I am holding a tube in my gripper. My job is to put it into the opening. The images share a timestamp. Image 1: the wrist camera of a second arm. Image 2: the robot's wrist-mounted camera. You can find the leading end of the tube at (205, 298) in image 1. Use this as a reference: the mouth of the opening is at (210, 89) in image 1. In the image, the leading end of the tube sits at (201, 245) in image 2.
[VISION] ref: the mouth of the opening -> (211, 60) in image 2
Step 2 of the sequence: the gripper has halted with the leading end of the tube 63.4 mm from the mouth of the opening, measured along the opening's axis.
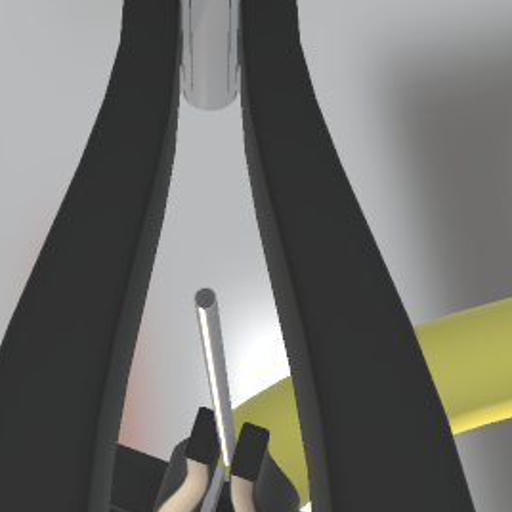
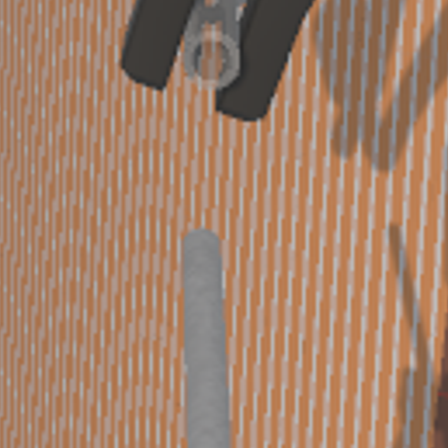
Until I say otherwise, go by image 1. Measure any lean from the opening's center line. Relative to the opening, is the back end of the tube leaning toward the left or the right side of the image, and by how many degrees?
Toward the right side, 3.5 degrees
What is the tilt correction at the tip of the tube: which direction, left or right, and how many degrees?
Right, 3.5°
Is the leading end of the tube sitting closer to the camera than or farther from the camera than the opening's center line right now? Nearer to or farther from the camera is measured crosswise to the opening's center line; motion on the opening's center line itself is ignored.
farther
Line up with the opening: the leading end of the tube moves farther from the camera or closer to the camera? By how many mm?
1.1 mm closer
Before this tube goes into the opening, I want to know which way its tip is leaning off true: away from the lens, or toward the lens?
Toward the lens
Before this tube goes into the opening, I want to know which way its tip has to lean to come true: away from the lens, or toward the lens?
Away from the lens
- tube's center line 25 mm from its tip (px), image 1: (212, 346)
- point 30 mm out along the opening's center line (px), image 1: (210, 204)
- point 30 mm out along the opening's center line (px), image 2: (211, 135)
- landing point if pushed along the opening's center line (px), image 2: (202, 65)
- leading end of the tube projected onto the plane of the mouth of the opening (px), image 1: (203, 83)
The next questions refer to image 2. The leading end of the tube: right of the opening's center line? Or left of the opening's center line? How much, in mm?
1.2 mm left
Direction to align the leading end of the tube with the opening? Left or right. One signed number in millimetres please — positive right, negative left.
1.2
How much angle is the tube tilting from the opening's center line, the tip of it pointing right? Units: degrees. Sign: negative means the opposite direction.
-1.3
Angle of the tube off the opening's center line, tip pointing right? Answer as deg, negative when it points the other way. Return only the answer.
-1.3
